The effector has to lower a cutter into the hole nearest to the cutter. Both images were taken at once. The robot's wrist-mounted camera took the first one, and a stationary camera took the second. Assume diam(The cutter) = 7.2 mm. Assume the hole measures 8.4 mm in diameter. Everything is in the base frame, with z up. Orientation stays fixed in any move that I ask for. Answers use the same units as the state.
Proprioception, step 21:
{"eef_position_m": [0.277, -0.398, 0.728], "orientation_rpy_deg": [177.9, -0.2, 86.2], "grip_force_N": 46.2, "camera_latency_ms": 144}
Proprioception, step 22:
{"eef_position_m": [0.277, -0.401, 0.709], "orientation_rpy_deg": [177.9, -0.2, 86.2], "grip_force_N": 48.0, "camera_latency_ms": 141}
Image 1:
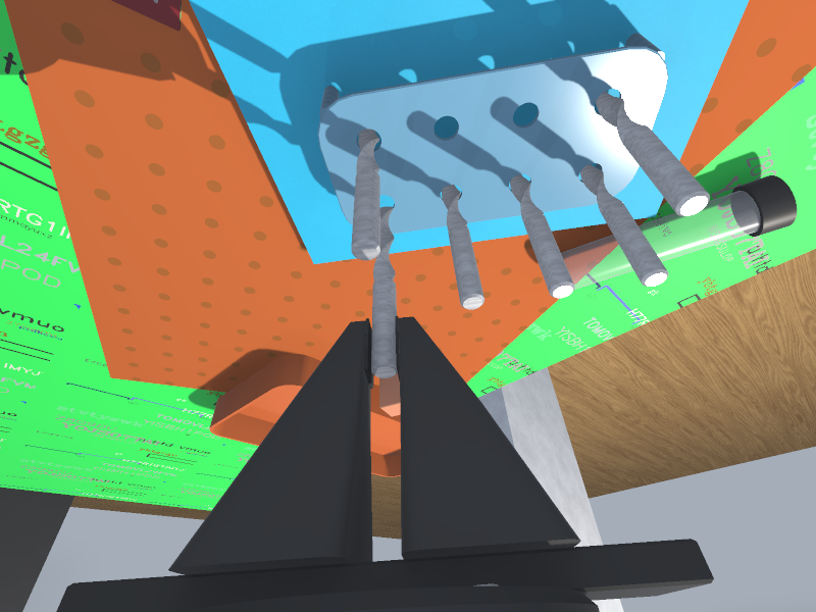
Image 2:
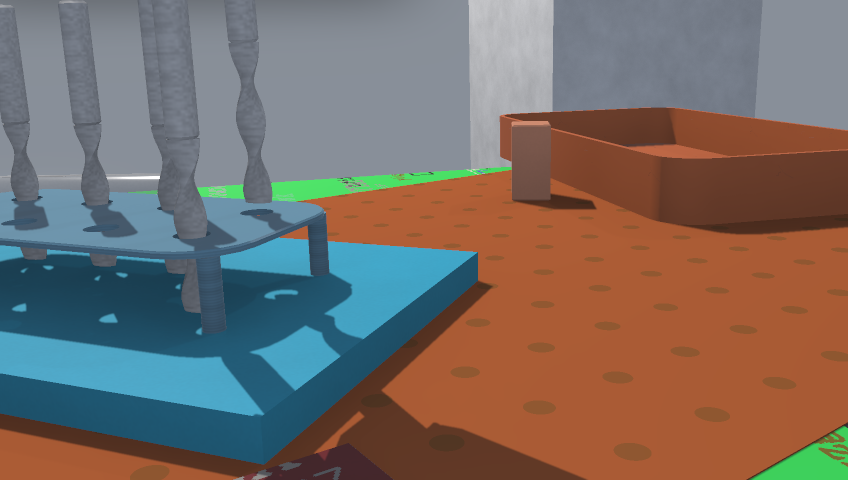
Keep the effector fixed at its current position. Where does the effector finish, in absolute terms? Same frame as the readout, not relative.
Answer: [0.277, -0.401, 0.709]

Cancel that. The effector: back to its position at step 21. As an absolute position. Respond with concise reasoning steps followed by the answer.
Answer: Now at [0.277, -0.401, 0.709]
Move by [0.000, 0.003, 0.019]
x: 0.277 + 0.000 = 0.277
y: -0.401 + 0.003 = -0.398
z: 0.709 + 0.019 = 0.728
Answer: [0.277, -0.398, 0.728]
